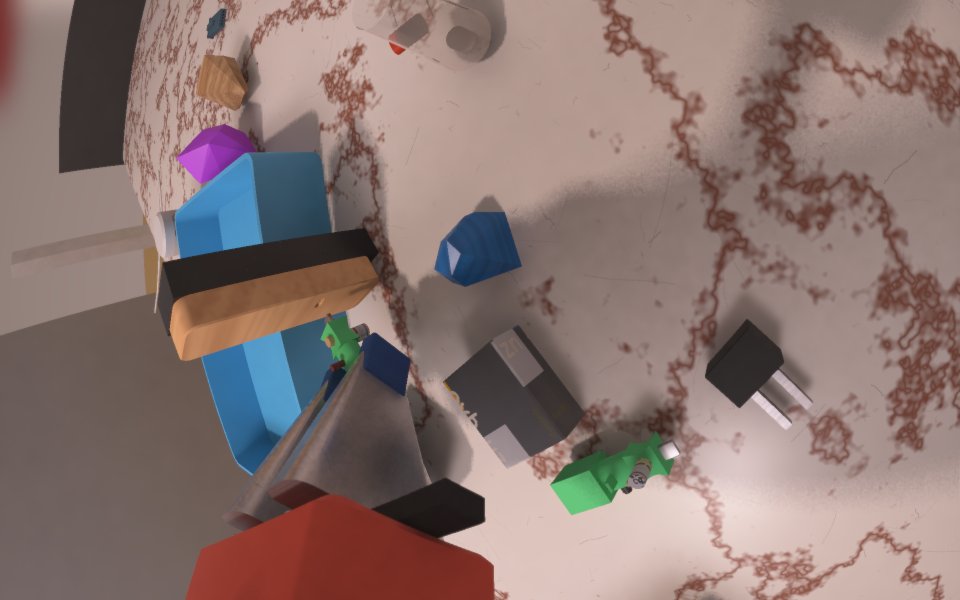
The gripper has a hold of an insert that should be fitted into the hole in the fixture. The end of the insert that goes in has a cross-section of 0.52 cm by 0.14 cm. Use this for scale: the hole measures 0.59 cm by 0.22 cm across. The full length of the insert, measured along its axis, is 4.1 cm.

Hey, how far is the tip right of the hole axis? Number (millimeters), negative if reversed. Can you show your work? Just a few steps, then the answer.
Tip at (326, 317), hole at (319, 303)
Gap along the axis ≈ 5.0 mm
Pushed straight in, it lands at (320, 305)
Its miss has a component of 0.1 px right
Scale that way ≈ 2.73 px/mm
Offset = 0.1 / 2.73 = 0.0 mm
Answer: 0.0
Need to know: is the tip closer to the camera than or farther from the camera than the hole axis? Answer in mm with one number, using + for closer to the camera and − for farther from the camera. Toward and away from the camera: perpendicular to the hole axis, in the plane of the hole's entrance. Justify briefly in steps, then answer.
Tip at (326, 317), hole at (319, 303)
Gap along the axis ≈ 5.0 mm
Pushed straight in, it lands at (320, 305)
Its miss has a component of 2.6 px farther from the camera
Scale that way ≈ 0.87 px/mm
Offset = 2.6 / 0.87 = 3.0 mm
Answer: -3.0
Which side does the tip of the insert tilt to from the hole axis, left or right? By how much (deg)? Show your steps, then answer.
Tip at (326, 317)
10 mm back along its center line: (340, 339)
If it were straight, that would be at (339, 341)
The difference has a component of 1.9 px right
At about 2.77 px/mm, that's 1.9 / 2.77 = 0.7 mm
Its tail end leans asin(0.7 / 10) = 4° that way, so its tip points left
Answer: Left, 4 degrees
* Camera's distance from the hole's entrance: 15.2 cm
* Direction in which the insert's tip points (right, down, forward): [-0.60, -0.77, 0.22]
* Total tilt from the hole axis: 8 degrees
